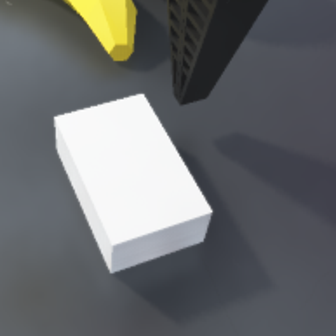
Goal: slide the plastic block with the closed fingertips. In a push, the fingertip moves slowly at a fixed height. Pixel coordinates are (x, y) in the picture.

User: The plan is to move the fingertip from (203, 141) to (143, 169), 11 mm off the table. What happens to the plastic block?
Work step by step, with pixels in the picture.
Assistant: In the picture, it goes mostly left.
The center of mass is at (127, 178).
The push's line passes through the center of mass.
Pushing left, through the center of mass, slides it with almost no turn.
Answer: It slides along with almost no turn.
